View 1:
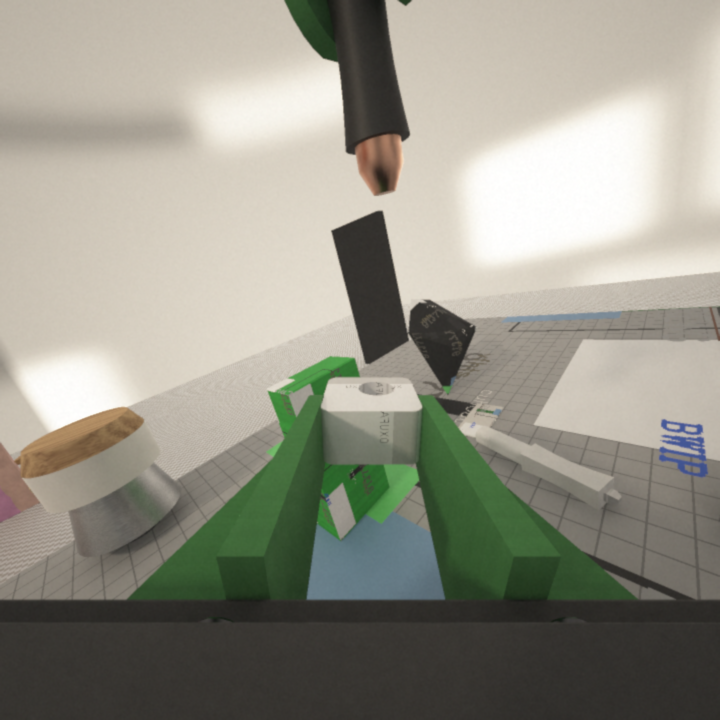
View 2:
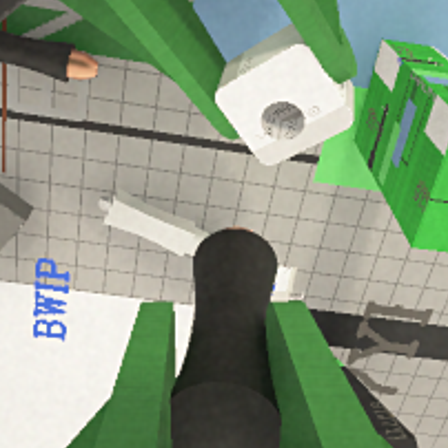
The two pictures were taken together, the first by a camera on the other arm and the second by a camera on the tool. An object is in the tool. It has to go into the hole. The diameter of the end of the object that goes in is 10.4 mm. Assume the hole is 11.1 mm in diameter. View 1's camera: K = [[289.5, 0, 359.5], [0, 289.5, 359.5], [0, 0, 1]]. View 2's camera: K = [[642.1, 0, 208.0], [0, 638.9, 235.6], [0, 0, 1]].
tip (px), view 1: [384, 193]
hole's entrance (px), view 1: [376, 388]
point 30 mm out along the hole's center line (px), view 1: [378, 288]
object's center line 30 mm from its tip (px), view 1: [359, 22]
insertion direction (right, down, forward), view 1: [0.00, 0.96, 0.28]
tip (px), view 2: [237, 239]
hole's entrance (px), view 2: [282, 121]
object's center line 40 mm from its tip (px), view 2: [225, 383]
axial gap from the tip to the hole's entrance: 52.1 mm
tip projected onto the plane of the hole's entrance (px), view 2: [266, 104]
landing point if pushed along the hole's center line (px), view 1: [380, 396]

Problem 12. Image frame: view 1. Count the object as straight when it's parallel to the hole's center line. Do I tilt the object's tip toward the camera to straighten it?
Yes.

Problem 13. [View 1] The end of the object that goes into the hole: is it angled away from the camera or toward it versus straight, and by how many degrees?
Away from the camera, 7.7°

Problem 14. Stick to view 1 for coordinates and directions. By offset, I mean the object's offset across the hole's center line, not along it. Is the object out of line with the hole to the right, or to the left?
right

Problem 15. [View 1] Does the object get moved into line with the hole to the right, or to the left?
left

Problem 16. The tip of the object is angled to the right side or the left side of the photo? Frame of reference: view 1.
It is angled to the right side.

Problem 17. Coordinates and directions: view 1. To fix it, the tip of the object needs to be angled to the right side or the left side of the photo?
It needs to be angled to the left side.

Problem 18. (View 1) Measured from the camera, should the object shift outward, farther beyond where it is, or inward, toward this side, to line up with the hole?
Outward

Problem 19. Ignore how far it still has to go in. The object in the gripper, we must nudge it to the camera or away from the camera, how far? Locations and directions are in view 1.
Away from the camera, 5.9 mm.
